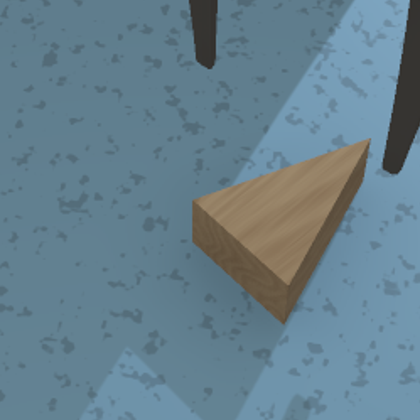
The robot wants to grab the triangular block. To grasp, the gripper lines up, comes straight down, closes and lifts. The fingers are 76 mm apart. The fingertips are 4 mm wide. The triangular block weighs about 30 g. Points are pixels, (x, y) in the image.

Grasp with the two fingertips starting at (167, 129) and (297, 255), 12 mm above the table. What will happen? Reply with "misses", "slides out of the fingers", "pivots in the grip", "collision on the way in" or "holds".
collision on the way in
